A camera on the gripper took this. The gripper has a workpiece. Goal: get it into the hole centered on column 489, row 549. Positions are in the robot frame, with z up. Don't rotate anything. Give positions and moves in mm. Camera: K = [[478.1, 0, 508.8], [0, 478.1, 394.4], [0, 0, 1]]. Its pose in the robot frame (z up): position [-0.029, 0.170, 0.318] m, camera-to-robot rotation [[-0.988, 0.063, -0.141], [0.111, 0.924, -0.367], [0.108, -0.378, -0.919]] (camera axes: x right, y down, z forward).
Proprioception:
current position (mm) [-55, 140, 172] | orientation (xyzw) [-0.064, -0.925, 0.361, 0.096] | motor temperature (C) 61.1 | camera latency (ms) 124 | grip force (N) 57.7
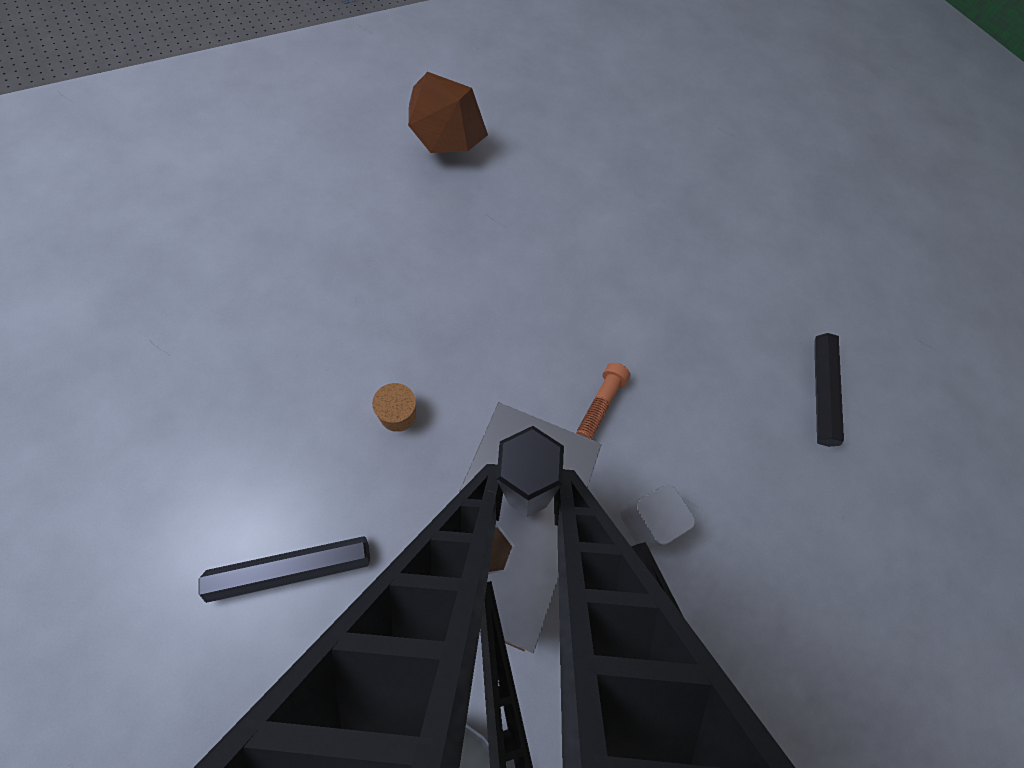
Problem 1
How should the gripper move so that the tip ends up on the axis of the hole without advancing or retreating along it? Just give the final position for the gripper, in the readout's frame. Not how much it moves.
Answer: [-37, 160, 172]
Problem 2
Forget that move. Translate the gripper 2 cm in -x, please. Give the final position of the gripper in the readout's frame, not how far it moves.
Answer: [-75, 140, 172]
